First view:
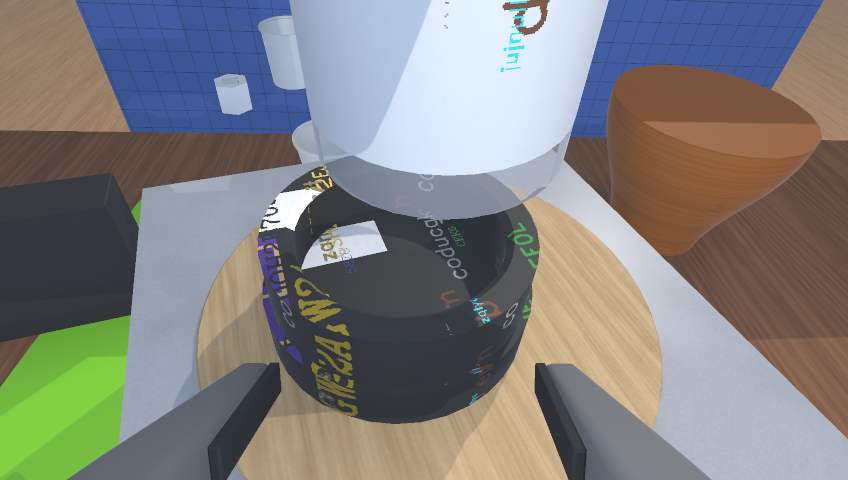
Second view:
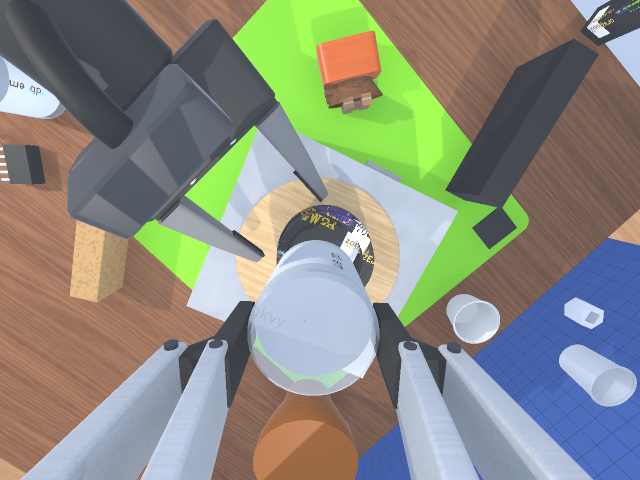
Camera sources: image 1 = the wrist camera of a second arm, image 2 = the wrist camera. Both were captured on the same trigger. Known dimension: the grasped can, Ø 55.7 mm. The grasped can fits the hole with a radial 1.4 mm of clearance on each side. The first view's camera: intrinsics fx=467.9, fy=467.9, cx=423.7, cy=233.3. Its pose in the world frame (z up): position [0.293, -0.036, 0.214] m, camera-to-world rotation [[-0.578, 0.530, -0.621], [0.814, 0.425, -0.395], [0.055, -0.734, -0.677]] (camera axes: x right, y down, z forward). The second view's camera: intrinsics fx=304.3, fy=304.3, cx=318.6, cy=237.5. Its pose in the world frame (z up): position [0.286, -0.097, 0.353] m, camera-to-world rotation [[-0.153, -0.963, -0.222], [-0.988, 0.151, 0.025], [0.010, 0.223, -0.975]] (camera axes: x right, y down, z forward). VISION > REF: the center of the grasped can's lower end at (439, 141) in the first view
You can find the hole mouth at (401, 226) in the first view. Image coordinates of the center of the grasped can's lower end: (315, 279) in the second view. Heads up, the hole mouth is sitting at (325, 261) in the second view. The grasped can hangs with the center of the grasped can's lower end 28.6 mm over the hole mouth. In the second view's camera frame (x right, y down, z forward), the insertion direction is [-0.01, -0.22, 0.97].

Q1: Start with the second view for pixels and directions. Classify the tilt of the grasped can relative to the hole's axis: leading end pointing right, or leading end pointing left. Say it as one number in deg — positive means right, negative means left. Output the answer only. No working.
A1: 0

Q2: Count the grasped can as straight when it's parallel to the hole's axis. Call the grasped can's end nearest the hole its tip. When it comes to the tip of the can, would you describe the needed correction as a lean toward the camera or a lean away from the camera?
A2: Toward

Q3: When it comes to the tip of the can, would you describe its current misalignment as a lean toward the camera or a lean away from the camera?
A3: Away

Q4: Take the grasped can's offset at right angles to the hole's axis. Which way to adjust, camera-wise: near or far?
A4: Near.

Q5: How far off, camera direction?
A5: 3.9 mm too far from the camera.

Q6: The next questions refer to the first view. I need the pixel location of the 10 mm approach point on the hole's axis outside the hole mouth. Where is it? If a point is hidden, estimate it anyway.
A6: (402, 197)

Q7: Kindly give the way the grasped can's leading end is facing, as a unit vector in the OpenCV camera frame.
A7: [-0.01, 0.69, 0.72]

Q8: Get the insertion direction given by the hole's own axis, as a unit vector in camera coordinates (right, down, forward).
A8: [-0.06, 0.73, 0.68]

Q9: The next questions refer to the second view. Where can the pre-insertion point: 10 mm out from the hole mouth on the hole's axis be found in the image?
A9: (325, 265)

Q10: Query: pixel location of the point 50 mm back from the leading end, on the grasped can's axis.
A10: (314, 307)

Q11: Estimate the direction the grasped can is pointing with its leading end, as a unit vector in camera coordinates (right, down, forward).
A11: [0.00, -0.15, 0.99]

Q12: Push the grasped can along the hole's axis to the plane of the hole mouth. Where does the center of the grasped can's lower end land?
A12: (315, 266)

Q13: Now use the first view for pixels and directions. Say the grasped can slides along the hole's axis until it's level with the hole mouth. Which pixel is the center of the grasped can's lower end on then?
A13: (431, 232)
